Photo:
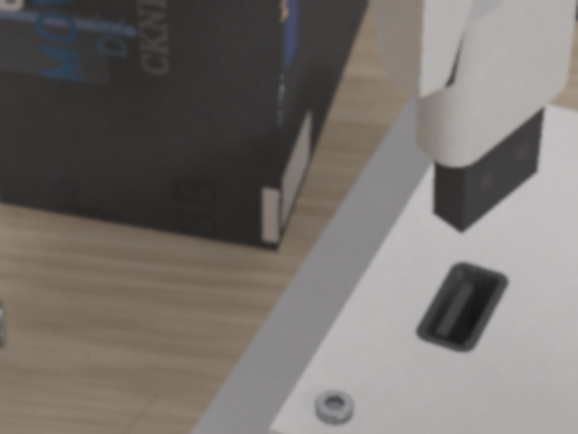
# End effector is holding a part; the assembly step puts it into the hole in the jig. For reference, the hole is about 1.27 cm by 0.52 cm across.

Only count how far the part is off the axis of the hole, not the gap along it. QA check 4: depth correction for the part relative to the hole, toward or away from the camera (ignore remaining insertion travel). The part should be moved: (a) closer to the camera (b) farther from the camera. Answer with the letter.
b
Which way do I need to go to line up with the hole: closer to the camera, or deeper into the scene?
Deeper into the scene.
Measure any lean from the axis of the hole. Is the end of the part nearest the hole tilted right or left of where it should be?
right
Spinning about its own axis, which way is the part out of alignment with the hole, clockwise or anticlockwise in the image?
It's out clockwise.
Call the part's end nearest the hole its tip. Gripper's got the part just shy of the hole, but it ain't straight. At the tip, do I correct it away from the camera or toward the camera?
Toward
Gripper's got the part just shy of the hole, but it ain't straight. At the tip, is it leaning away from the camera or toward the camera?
Away
